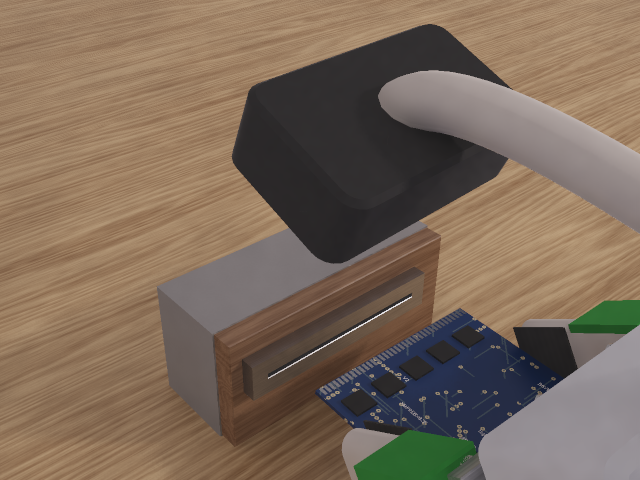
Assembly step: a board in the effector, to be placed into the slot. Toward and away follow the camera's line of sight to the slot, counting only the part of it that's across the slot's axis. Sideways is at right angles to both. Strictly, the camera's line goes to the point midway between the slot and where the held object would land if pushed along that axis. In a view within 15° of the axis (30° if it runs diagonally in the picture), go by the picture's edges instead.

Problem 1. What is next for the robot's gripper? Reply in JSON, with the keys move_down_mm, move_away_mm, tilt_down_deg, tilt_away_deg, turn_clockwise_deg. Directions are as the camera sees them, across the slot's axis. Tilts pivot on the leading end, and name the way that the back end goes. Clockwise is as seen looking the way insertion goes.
{"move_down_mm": 5.8, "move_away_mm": -3.1, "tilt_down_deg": -2, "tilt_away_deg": 0, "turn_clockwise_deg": 0}
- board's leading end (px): [392, 347]
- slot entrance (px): [344, 332]
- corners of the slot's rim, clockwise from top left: [271, 372], [409, 294], [409, 297], [271, 376]
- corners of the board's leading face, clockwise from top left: [318, 388], [456, 309], [456, 312], [318, 391]
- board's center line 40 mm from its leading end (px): [472, 409]
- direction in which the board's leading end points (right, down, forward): [-0.64, -0.45, 0.63]
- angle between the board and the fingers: 34 degrees
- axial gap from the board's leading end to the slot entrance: 19 mm
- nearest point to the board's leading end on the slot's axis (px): [379, 357]
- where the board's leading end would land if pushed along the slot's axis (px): [357, 323]
